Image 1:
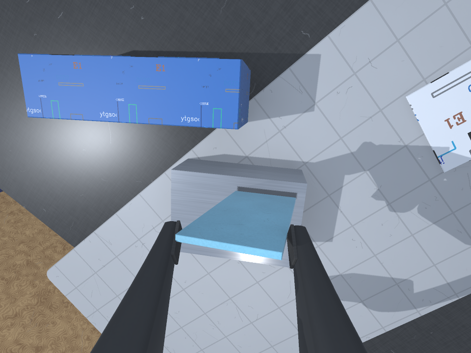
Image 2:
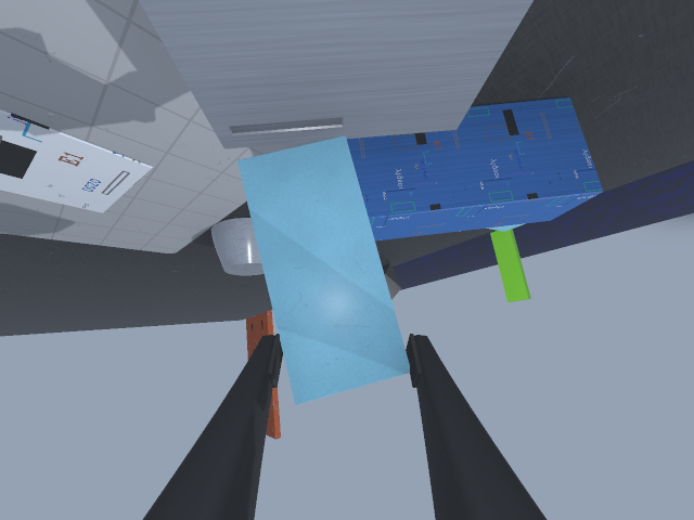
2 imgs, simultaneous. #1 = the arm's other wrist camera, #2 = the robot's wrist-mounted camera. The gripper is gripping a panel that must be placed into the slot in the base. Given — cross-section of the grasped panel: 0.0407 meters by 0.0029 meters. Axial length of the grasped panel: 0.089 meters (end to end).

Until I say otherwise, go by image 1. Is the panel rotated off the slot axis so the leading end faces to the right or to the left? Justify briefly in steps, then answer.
Leading end at (264, 196)
50 mm back along its center line: (248, 216)
If it were straight, that would be at (261, 229)
The difference has a component of 13.7 px to the left
At about 2.02 px/mm, that's 13.7 / 2.02 = 6.8 mm
Its back end leans asin(6.8 / 50) = 8° that way, so its leading end points to the right
Answer: right

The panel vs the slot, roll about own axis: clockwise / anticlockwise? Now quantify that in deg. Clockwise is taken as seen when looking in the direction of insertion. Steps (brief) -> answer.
Across its leading end, its midline runs from (235, 192) to (295, 199)
Matched to the slot, that would run from (235, 191) to (295, 200)
So it's rolled about 2° anticlockwise
Answer: anticlockwise, 2 degrees

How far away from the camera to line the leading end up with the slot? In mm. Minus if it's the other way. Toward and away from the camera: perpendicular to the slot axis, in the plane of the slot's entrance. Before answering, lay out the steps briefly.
Image 1: leading end at (264, 196), slot at (266, 192)
Image 2: leading end at (292, 149), slot at (287, 126)
Let g be the gap along the axis, d the offset away from image 1's camera, and s the offset to the right in image 1
s ≈ -1.0 mm
In image 1 it looks 2.5 mm out along the axis: 0.32 g + 0.95 d + 0.01 s = 2.5
In image 2 it looks 7.6 mm out along the axis: 0.76 g - 0.65 d + 0.06 s = 7.6
Solving: g = 9.6 mm, d = -0.6 mm
Answer: 0.6

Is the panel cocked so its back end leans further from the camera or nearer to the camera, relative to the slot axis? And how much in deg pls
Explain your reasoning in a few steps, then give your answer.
Leading end at (264, 196)
50 mm back along its center line: (248, 216)
If it were straight, that would be at (261, 229)
The difference has a component of 10.0 px nearer to the camera
At about 1.84 px/mm, that's 10.0 / 1.84 = 5.4 mm
Its back end leans asin(5.4 / 50) = 6° that way, so its leading end points further from the camera
Answer: nearer, 6 degrees

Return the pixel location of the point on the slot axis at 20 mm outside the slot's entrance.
(265, 202)

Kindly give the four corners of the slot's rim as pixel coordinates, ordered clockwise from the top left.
(237, 186), (296, 193), (296, 198), (237, 191)

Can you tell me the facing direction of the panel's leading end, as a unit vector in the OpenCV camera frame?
[0.28, -0.14, 0.95]

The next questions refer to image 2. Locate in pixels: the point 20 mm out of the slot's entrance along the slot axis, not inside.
(291, 173)

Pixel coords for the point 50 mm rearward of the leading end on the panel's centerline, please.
(325, 278)

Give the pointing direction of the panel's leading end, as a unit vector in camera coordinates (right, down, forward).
[-0.26, -0.96, 0.09]

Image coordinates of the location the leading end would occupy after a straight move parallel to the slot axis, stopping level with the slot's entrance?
(290, 127)

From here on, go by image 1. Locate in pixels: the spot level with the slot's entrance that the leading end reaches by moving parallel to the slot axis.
(265, 191)

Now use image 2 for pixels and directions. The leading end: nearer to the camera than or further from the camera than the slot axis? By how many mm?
further, 0.5 mm
